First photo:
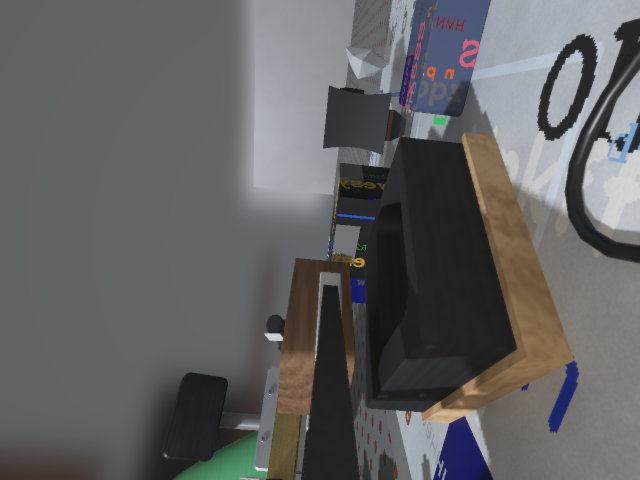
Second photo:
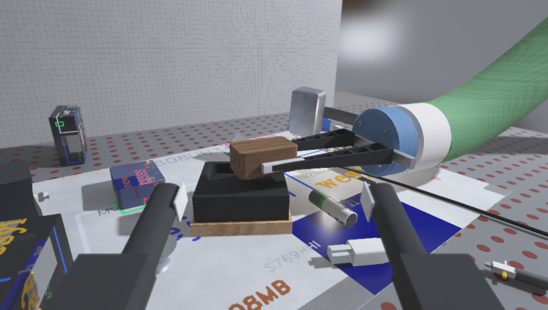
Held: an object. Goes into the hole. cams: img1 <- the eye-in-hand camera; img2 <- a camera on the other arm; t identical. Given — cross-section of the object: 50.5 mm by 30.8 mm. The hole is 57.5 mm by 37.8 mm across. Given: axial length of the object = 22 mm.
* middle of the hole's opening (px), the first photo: (388, 255)
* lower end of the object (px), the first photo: (346, 332)
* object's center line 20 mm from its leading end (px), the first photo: (291, 328)
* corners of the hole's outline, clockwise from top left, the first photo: (396, 159), (410, 305), (380, 353), (375, 225)
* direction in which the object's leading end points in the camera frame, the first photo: [0.99, 0.09, 0.05]
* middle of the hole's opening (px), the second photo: (239, 171)
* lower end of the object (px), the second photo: (263, 168)
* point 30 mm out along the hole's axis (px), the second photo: (238, 139)
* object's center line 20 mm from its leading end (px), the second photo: (263, 145)
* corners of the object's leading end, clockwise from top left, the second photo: (228, 166), (281, 157), (298, 170), (241, 180)
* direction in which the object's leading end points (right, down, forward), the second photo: [-0.02, 0.94, 0.35]
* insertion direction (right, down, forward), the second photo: [-0.02, 0.94, 0.35]
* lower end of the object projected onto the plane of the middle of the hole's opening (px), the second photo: (263, 180)
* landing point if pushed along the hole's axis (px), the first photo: (378, 335)
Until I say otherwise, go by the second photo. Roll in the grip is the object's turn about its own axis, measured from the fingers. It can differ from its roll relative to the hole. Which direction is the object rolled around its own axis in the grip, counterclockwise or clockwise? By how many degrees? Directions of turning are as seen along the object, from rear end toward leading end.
counterclockwise, 1°
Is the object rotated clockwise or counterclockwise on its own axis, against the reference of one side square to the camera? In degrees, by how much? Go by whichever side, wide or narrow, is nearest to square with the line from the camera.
counterclockwise, 24°
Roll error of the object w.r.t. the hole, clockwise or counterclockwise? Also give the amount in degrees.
counterclockwise, 21°
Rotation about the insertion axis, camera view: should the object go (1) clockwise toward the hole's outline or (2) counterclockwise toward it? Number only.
1
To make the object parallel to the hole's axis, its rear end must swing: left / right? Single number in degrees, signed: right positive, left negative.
0
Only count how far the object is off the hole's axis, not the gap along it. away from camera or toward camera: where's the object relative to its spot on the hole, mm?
toward camera, 21.8 mm
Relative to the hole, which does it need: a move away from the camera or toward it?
away
